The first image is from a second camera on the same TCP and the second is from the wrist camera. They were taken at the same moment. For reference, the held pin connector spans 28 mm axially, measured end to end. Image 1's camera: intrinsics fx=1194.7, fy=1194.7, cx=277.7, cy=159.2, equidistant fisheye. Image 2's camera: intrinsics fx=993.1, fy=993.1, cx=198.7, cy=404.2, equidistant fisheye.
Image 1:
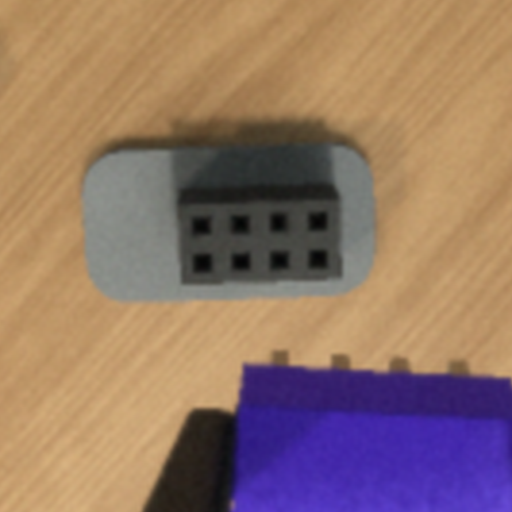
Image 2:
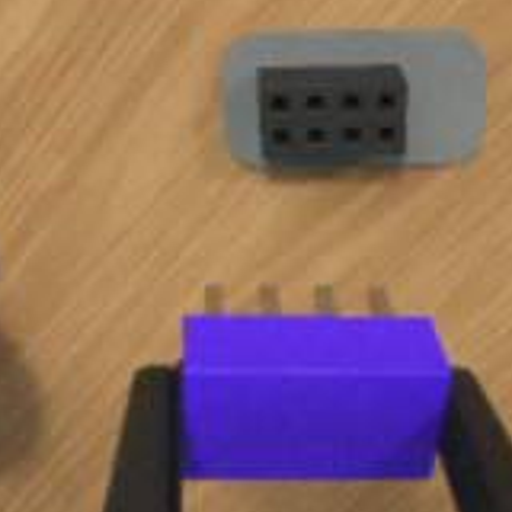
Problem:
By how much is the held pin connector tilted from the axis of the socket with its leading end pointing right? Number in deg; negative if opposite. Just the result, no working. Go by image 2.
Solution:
-4
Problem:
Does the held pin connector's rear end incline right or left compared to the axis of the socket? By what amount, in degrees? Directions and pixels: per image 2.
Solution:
4° right
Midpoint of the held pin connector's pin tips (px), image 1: (366, 391)
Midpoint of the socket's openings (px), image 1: (260, 242)
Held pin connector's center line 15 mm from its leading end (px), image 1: (372, 434)
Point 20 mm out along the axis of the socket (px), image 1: (264, 268)
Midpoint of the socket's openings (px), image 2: (333, 120)
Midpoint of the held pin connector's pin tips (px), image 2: (293, 315)
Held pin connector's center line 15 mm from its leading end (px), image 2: (303, 370)
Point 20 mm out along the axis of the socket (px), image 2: (339, 151)
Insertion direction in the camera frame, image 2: [0.06, -0.57, 0.82]
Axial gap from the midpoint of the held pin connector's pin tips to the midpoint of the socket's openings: 87 mm
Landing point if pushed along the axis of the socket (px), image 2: (283, 125)
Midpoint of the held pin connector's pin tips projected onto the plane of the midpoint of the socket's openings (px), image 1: (315, 237)
